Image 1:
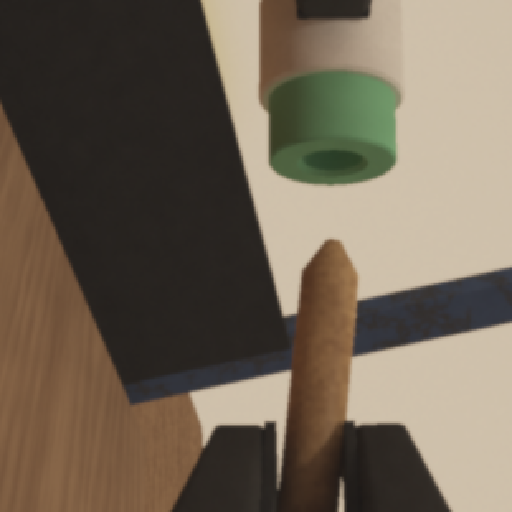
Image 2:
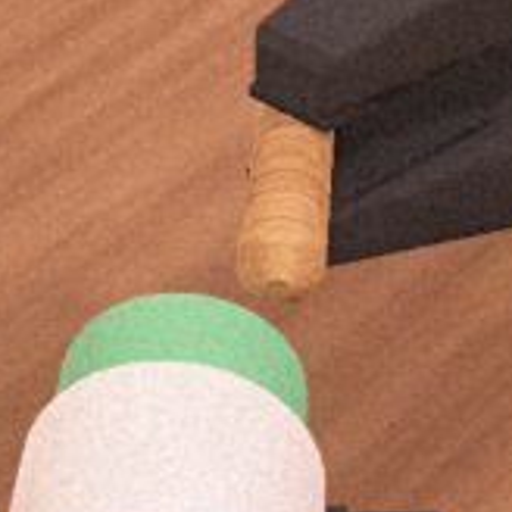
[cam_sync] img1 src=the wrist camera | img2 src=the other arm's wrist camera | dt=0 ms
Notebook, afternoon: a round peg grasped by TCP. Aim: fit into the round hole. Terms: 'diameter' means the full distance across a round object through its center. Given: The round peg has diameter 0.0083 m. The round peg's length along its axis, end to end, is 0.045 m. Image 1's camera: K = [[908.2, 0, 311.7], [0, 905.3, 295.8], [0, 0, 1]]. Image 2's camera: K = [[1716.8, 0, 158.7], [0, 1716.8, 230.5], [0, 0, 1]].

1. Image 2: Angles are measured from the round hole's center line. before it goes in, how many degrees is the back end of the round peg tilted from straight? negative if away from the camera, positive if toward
-5.9°
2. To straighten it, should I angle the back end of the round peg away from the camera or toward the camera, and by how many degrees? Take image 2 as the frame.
Toward the camera, 5.9 degrees
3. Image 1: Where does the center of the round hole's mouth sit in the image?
[332, 163]
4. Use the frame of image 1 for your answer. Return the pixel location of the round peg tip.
[333, 241]
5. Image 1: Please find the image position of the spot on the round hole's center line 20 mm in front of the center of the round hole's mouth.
[334, 287]
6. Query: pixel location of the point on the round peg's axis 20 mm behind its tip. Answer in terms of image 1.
[320, 376]
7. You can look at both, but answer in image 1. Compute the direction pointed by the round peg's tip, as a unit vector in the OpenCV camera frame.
[0.10, -0.96, 0.26]
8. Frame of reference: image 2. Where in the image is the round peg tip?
[277, 291]
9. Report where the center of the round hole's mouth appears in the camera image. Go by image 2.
[183, 390]
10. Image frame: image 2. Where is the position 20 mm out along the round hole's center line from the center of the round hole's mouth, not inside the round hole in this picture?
[200, 252]
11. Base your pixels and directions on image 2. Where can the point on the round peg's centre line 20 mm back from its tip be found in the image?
[288, 191]
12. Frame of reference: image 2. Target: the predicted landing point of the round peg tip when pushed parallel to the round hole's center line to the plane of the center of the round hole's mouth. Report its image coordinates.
[271, 397]
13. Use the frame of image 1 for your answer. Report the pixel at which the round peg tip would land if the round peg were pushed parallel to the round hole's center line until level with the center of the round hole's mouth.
[331, 145]
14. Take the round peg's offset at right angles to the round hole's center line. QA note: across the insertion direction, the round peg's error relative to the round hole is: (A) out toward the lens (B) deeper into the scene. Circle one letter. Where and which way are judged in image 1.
A
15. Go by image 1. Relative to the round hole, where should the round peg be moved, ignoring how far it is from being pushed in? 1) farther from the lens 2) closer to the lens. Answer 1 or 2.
1
